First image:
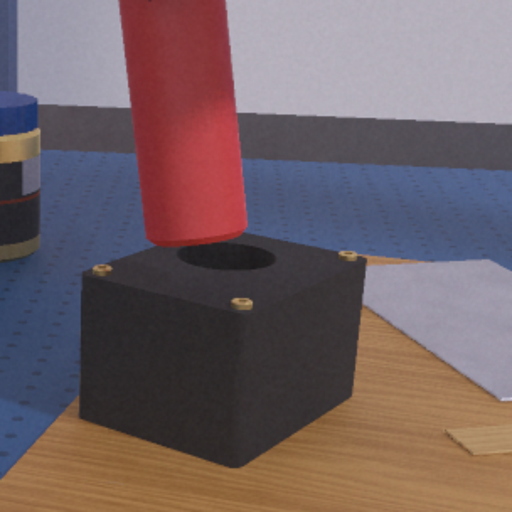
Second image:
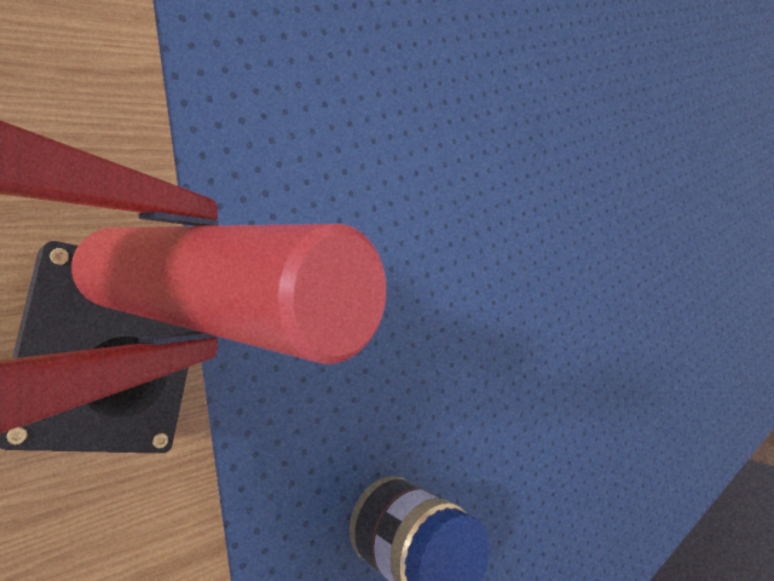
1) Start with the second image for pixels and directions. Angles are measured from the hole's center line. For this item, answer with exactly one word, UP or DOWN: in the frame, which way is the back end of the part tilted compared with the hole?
DOWN
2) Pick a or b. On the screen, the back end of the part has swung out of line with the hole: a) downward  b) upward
a
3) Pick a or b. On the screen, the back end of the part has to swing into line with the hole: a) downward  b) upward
b
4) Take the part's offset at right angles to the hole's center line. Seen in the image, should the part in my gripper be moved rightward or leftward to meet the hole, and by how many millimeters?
Rightward, 5.6 mm
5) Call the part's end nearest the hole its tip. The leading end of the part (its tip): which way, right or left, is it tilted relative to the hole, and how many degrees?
Left, 11.1°
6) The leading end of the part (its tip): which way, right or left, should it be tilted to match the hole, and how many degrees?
Right, 11.1°
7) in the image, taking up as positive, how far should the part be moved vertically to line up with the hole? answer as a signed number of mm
-43.5 mm
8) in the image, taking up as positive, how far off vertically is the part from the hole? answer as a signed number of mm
+43.5 mm
